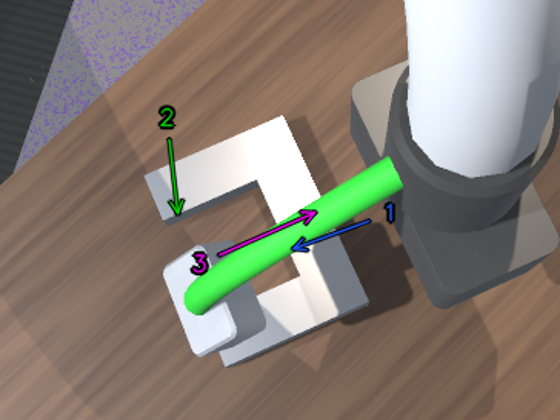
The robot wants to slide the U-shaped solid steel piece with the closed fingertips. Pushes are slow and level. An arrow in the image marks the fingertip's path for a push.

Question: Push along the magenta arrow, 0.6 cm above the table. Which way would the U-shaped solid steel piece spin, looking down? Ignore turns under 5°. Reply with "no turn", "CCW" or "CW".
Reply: no turn

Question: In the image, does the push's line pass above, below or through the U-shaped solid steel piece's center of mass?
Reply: Through it

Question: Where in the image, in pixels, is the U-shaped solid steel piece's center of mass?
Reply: [268, 234]

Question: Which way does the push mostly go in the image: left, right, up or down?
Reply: right

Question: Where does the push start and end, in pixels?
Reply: From [219, 255] to [314, 212]
